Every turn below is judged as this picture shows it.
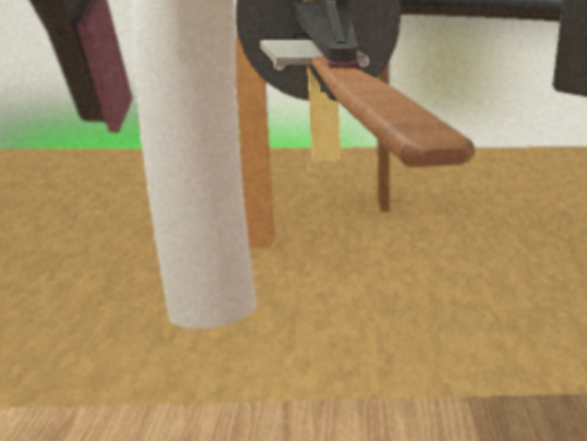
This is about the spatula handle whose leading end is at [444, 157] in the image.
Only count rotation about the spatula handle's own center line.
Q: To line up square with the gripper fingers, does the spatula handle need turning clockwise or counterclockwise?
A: Counterclockwise
